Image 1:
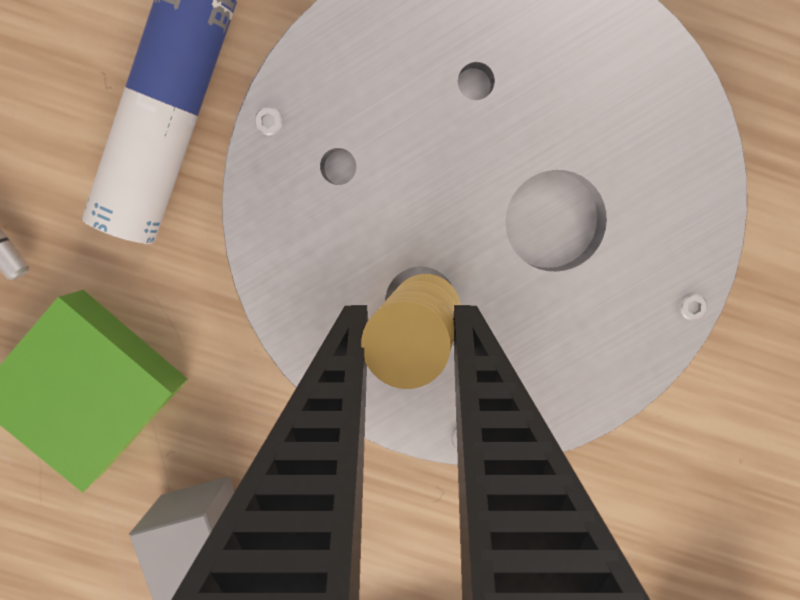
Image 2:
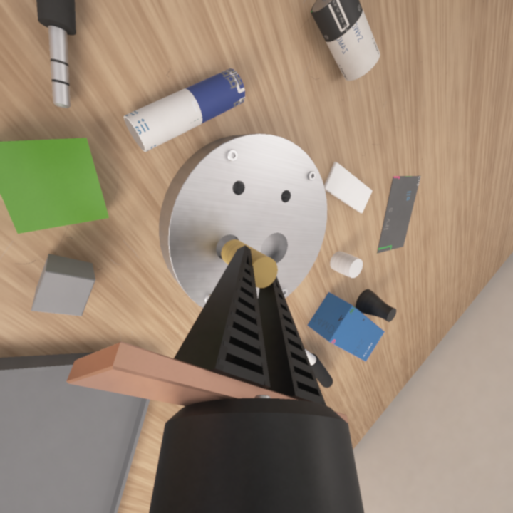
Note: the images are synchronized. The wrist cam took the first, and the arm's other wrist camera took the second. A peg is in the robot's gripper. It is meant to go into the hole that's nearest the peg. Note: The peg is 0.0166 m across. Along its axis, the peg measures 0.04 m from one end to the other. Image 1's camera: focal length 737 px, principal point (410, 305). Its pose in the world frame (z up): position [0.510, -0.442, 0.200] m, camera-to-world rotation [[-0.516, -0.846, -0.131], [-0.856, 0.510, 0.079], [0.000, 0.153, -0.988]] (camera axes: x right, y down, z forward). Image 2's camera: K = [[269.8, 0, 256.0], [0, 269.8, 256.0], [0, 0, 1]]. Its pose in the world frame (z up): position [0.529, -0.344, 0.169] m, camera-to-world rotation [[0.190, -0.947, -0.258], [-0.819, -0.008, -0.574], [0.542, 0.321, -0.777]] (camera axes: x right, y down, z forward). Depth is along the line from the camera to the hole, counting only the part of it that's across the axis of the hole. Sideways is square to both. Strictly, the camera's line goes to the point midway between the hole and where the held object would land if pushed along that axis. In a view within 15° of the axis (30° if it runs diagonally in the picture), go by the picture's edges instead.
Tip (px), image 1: (426, 308)
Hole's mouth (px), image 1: (420, 302)
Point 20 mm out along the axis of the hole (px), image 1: (421, 315)
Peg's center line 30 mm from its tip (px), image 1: (411, 334)
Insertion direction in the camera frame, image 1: [0.00, -0.15, 0.99]
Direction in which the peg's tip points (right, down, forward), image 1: [0.12, -0.17, 0.98]
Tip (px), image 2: (233, 252)
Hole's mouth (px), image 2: (228, 247)
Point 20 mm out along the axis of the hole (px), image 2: (244, 257)
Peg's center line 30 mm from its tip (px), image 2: (255, 266)
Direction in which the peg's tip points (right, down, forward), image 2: [-0.46, -0.28, 0.85]
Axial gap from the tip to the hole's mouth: 0.6 cm
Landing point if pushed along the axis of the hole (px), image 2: (229, 249)
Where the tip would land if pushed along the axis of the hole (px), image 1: (425, 304)

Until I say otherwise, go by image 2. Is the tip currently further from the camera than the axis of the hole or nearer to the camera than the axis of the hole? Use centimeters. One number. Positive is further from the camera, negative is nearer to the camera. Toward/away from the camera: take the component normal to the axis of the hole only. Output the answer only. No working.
0.1

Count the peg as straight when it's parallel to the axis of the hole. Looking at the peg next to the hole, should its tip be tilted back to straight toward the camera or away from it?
Its tip should be tilted back toward the camera.

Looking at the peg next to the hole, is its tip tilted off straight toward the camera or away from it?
Its tip is tilted off away from the camera.

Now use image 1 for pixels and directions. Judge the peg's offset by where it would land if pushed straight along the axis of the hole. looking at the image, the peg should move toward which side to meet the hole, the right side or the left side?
the left side

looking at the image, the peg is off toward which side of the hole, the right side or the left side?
the right side
